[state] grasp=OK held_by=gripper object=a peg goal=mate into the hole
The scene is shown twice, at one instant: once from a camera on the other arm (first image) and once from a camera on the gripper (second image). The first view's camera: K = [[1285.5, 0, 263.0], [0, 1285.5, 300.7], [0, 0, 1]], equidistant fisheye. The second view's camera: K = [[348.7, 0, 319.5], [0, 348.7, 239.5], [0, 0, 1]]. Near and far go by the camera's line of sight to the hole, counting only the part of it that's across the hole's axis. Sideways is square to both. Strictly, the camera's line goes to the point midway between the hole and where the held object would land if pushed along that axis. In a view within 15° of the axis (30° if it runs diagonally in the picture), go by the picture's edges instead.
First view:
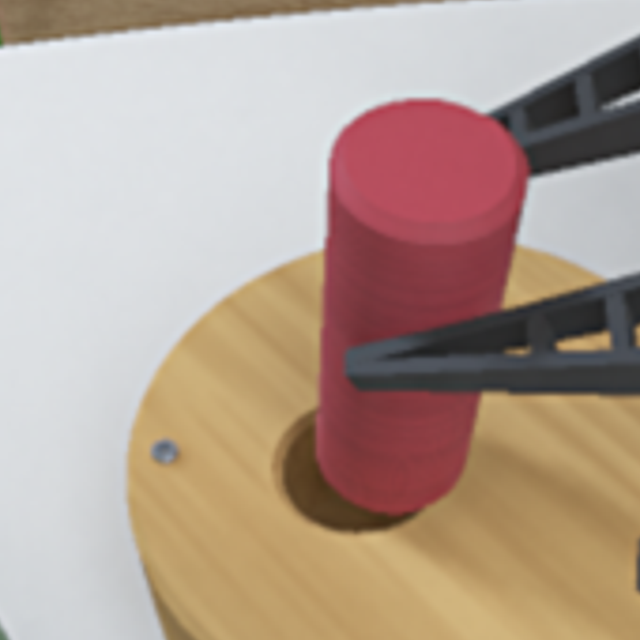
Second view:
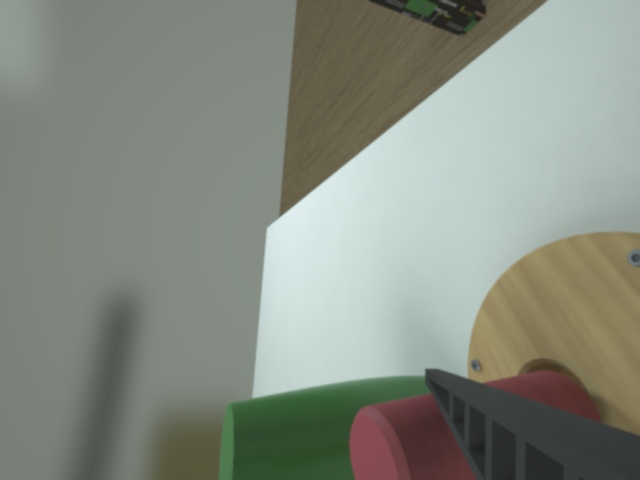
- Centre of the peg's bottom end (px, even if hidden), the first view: (391, 451)
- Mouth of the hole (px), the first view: (357, 464)
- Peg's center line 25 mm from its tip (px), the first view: (402, 372)
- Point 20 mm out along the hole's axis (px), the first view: (354, 394)
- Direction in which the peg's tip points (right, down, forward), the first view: [0.01, 0.61, 0.79]
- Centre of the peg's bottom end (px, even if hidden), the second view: (560, 411)
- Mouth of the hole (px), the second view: (551, 403)
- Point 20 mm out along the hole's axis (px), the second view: (509, 406)
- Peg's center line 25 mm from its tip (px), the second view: (509, 426)
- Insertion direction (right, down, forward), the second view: [0.94, 0.11, 0.33]
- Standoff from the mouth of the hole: 3.8 mm
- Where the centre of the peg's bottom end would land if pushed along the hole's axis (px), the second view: (568, 411)
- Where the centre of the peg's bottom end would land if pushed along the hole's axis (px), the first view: (391, 464)
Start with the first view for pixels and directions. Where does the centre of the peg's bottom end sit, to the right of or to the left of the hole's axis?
Right
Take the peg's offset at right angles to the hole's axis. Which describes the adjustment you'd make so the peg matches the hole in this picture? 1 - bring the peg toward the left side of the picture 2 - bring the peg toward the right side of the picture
1
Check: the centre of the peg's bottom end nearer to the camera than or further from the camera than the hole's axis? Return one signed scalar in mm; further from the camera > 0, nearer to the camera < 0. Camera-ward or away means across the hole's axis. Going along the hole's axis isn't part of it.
-0.1
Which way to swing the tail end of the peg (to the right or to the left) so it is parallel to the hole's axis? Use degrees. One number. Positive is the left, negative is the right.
4
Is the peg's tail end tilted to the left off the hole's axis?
No
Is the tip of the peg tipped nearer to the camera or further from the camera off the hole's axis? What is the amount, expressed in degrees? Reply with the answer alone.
Further, 6°
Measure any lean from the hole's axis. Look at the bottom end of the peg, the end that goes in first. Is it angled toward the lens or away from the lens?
away
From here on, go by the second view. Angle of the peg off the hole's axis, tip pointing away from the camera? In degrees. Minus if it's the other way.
1
